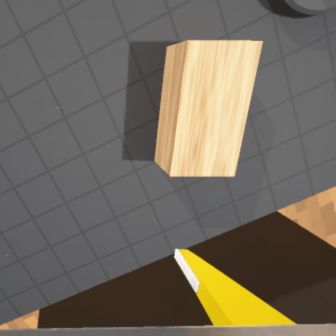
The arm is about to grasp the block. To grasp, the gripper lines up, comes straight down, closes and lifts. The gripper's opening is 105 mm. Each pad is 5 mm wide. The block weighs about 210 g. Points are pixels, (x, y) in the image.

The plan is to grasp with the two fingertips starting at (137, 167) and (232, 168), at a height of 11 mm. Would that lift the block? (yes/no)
no
